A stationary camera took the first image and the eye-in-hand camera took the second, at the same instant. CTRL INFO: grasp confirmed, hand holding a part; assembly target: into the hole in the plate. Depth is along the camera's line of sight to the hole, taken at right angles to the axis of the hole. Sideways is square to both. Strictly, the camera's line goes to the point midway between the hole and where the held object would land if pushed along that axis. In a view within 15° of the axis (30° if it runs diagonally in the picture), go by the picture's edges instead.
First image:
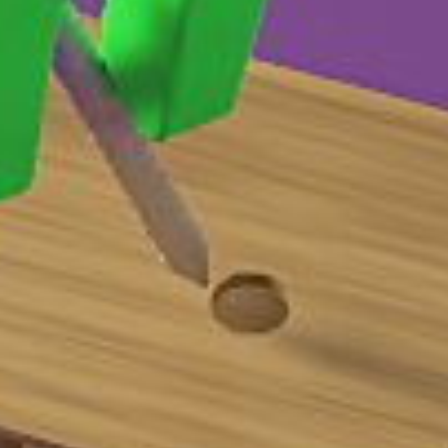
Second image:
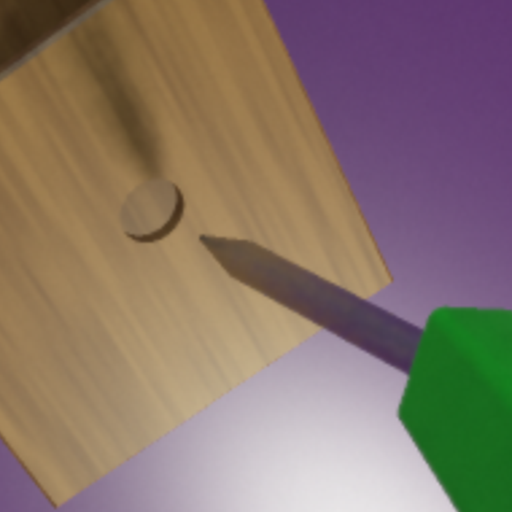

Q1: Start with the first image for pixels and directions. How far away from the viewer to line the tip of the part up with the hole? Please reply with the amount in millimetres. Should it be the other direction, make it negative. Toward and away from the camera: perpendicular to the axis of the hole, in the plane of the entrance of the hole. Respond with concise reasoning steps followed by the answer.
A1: The first image: tip at (204, 285), hole at (250, 303)
The second image: tip at (201, 237), hole at (152, 211)
Let g be the gap along the axis, d the offset away from the first image's camera, and s the offset to the right in the first image
s ≈ -3.5 mm
In the first image it looks 1.3 mm out along the axis: 0.61 g + 0.79 d + 0.01 s = 1.3
In the second image it looks -1.3 mm across the axis (down is positive): 0.99 d + 0.11 s = -1.3
Solving: g = 3.4 mm, d = -0.9 mm
So: 0.9

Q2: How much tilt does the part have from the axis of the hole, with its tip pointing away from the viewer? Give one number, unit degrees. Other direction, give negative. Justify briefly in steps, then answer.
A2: Tip at (204, 285)
30 mm back along its center line: (91, 88)
If it were straight, that would be at (203, 19)
The difference has a component of 55.9 px toward the viewer
At about 11.07 px/mm, that's 55.9 / 11.07 = 5.0 mm
Its rear end leans asin(5.0 / 30) = 10° that way, so its tip points away from the viewer
So: 10

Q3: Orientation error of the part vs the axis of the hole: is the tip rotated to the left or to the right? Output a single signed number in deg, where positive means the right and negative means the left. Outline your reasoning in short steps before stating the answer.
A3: Tip at (204, 285)
30 mm back along its center line: (91, 88)
If it were straight, that would be at (203, 19)
The difference has a component of 110.8 px to the left
At about 14.55 px/mm, that's 110.8 / 14.55 = 7.6 mm
Its rear end leans asin(7.6 / 30) = 15° that way, so its tip points to the right
So: 15
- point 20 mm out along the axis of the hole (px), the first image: (252, 133)
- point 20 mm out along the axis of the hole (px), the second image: (256, 311)
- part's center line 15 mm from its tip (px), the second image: (331, 307)
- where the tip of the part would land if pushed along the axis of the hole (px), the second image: (185, 222)
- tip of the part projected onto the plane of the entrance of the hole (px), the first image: (204, 313)
